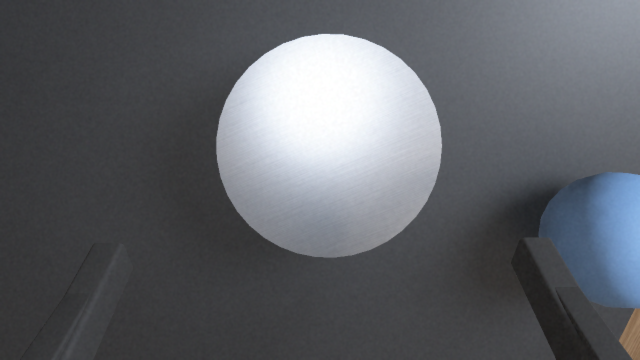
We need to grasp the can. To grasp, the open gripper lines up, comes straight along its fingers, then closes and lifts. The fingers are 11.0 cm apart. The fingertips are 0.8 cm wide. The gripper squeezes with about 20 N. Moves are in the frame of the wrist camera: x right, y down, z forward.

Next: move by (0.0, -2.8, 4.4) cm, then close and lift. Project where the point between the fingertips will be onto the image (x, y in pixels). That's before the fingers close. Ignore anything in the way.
(321, 162)

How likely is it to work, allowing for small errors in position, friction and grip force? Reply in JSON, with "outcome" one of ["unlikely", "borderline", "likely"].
{"outcome": "likely"}
